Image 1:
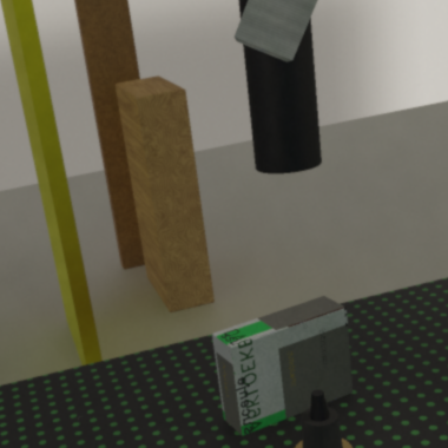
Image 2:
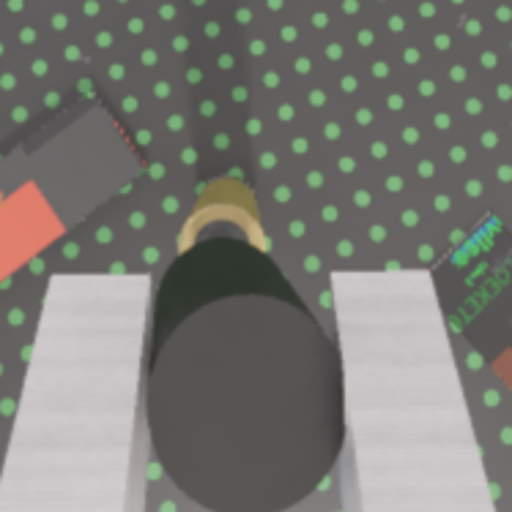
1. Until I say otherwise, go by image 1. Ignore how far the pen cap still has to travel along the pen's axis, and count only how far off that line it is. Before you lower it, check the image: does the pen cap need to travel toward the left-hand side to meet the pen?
No
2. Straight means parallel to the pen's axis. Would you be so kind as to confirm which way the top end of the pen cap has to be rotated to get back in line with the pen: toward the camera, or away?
Toward
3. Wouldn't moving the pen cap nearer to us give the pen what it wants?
Yes
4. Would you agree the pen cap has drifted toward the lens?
No
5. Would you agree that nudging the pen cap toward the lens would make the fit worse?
No
